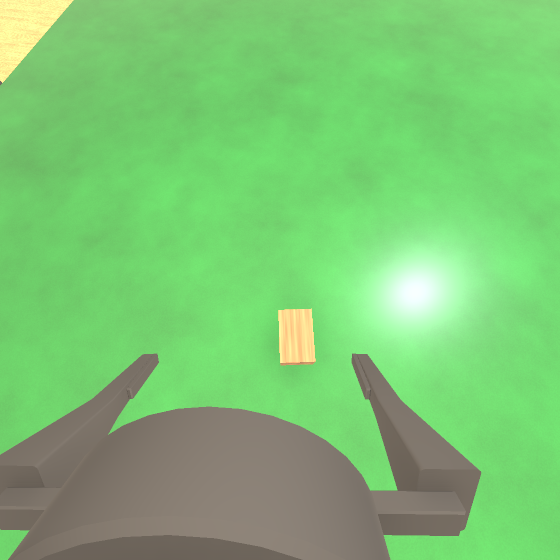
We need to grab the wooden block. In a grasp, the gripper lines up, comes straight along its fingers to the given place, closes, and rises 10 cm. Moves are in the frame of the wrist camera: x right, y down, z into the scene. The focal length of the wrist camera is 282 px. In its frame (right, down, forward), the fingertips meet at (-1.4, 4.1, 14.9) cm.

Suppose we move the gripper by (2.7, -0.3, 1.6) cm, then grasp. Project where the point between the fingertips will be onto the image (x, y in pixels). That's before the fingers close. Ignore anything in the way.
(303, 345)

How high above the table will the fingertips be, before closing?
2.5 cm

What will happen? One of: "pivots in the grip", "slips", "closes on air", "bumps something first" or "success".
closes on air
